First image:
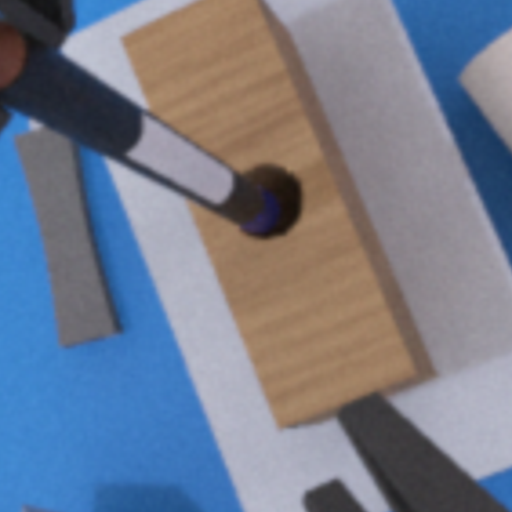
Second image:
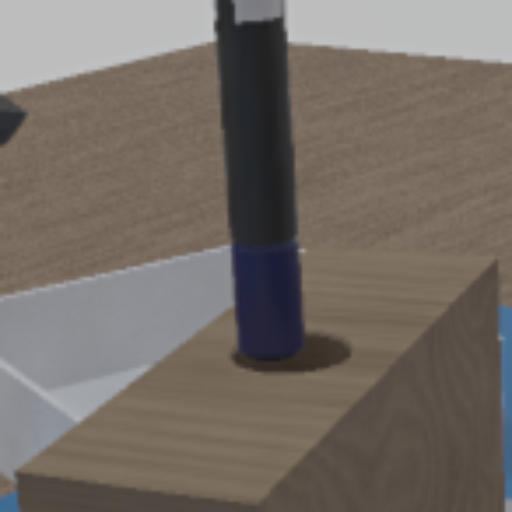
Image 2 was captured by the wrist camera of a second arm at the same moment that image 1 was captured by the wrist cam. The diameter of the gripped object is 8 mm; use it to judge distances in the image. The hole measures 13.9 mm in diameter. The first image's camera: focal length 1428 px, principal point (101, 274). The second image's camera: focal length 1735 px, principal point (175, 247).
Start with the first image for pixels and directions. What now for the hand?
It's lined up and straight, so guide it straight in.
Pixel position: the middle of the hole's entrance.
(266, 201)
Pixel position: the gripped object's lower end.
(258, 211)
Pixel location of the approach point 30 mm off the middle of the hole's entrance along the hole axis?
(230, 178)
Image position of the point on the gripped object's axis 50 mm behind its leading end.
(192, 172)
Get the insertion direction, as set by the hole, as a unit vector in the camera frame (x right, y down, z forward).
[0.31, 0.08, 0.95]
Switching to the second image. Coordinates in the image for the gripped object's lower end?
(271, 352)
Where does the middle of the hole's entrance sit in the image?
(291, 351)
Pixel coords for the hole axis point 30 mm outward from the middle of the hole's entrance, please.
(276, 102)
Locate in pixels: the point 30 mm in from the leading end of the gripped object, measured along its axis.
(255, 102)
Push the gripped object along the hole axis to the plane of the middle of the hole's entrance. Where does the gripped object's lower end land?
(271, 353)
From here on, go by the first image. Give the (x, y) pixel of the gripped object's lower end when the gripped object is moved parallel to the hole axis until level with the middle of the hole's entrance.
(258, 212)
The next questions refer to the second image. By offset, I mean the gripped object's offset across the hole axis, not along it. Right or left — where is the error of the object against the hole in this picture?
Left
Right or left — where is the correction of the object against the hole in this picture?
Right
